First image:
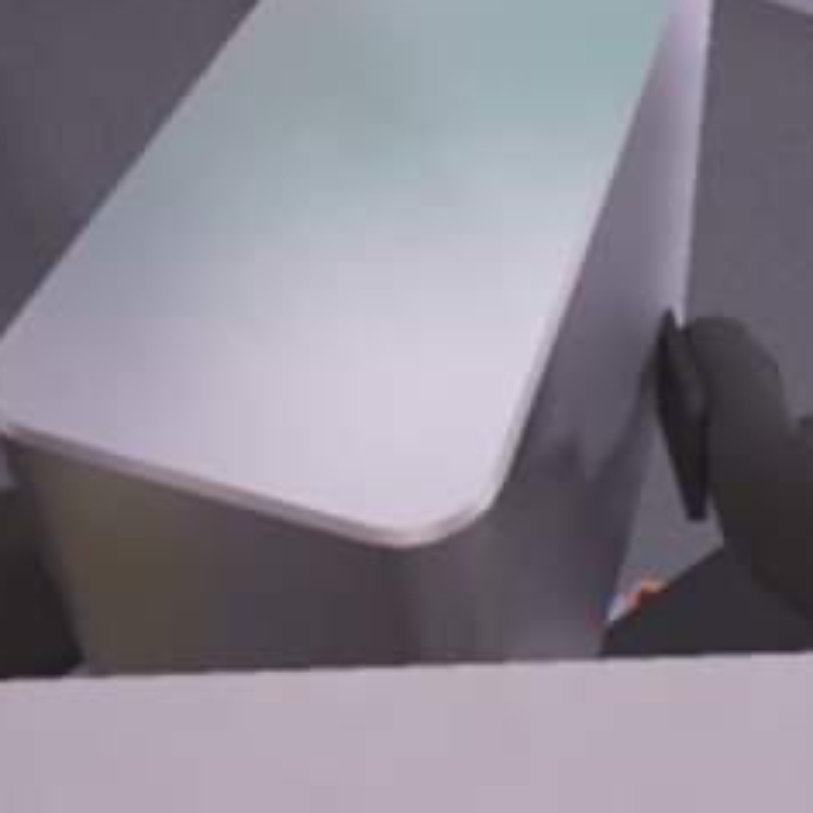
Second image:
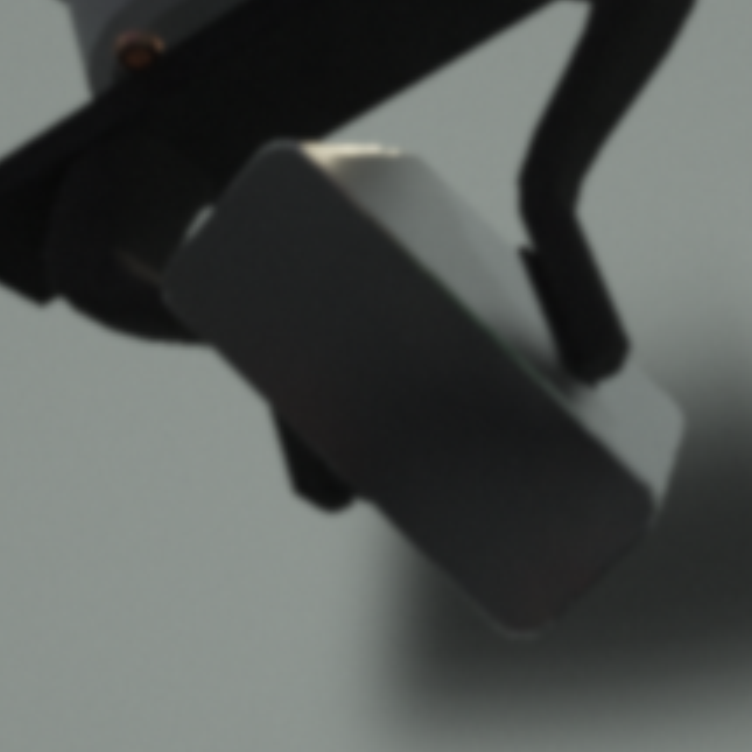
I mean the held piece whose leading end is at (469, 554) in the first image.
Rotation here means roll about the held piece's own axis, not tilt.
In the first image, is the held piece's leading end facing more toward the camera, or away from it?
away
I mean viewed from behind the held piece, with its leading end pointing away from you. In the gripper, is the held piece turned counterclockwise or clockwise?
clockwise
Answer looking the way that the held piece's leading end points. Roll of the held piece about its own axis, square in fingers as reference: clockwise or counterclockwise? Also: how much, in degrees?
clockwise, 18.9 deg
